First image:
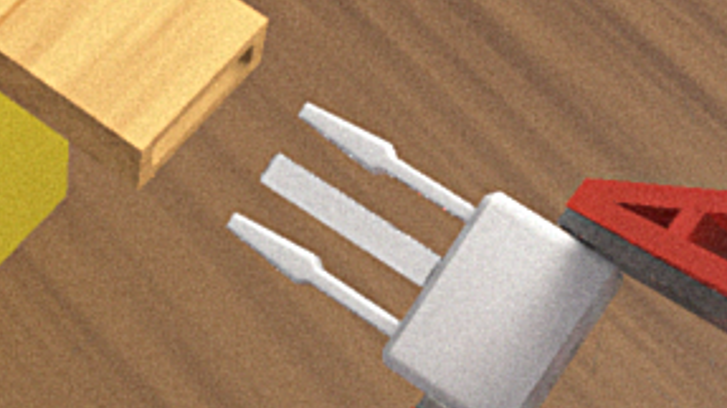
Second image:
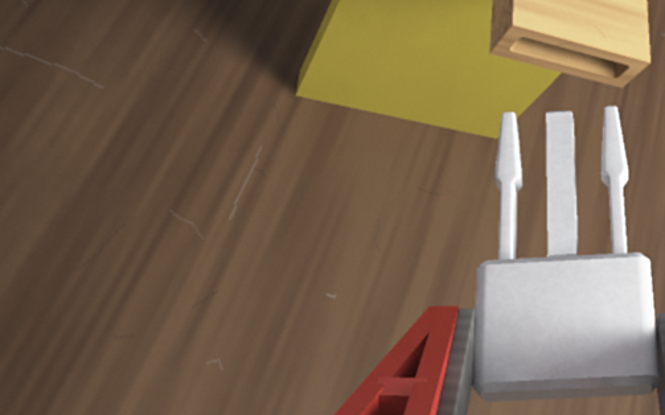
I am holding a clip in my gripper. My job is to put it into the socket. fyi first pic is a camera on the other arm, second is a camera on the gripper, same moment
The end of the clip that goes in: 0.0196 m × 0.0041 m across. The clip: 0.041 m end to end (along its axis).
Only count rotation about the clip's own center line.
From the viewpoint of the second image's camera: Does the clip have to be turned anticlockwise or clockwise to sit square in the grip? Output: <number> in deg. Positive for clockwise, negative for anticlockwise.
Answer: 5

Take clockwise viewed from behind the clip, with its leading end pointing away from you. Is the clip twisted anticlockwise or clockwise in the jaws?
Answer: anticlockwise
